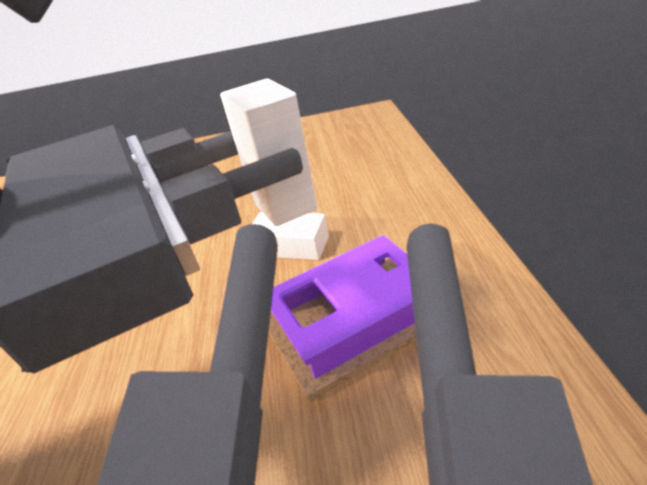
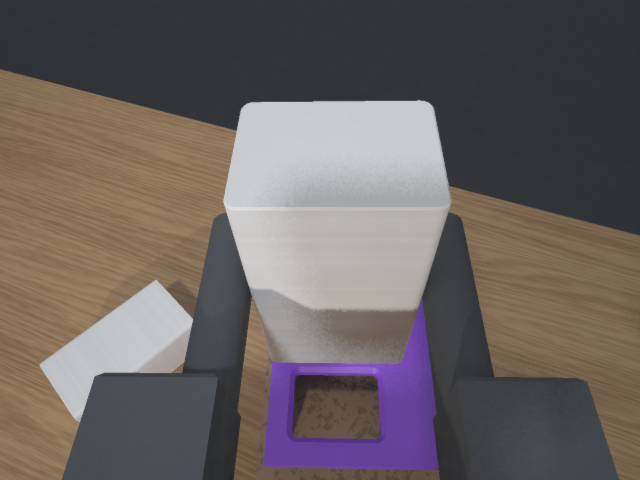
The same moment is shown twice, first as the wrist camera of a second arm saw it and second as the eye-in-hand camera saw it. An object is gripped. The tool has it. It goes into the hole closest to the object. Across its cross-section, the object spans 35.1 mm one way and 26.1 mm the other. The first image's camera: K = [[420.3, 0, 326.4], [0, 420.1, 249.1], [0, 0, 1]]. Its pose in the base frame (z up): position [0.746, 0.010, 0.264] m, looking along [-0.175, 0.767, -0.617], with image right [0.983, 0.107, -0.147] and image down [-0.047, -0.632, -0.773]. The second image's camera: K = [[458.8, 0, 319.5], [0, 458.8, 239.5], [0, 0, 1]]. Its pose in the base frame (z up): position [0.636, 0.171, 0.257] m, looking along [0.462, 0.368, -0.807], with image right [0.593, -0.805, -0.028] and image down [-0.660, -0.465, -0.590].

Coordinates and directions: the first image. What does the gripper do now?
It's lined up and straight, so push it straight in.
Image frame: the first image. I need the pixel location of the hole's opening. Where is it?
(308, 301)
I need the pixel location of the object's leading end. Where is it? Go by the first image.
(284, 205)
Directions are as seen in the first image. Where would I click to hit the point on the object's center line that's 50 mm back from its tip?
(263, 119)
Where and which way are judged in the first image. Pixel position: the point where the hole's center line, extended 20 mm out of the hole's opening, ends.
(303, 279)
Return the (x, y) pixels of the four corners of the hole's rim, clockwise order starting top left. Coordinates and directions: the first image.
(280, 294), (313, 278), (338, 308), (302, 326)
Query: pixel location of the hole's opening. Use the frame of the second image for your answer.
(336, 402)
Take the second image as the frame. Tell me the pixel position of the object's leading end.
(336, 318)
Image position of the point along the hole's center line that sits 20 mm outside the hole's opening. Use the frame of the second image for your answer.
(336, 386)
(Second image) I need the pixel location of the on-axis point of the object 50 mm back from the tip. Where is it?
(336, 199)
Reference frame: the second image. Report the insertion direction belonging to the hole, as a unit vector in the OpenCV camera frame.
[0.03, 0.59, 0.81]
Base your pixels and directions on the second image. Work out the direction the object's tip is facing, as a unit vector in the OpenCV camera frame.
[0.03, 0.59, 0.81]
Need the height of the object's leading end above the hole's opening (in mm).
77 mm
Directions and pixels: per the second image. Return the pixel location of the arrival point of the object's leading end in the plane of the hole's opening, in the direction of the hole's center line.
(336, 402)
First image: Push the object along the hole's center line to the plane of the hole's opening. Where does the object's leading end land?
(308, 301)
